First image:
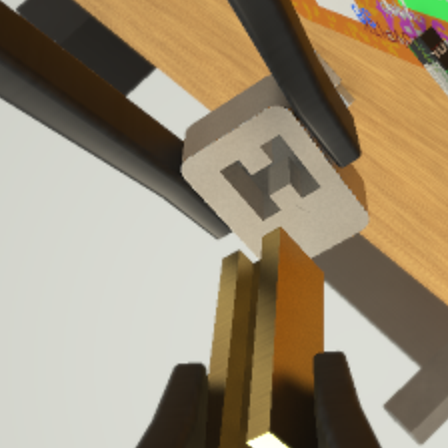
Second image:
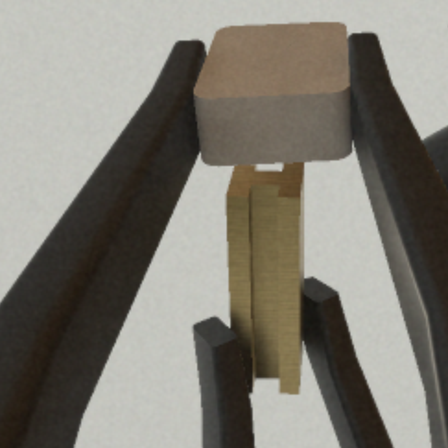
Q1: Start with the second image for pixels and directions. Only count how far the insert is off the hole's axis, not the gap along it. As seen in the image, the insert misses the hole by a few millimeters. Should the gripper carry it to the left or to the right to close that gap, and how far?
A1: To the right, 6 mm

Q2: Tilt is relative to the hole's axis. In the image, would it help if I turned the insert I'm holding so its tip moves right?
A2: No

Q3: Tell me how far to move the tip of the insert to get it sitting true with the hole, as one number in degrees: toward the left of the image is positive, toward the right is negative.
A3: 4°

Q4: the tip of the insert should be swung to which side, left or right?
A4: left

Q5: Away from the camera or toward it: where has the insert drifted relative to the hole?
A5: Away from it

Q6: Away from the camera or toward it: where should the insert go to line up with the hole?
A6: Toward it
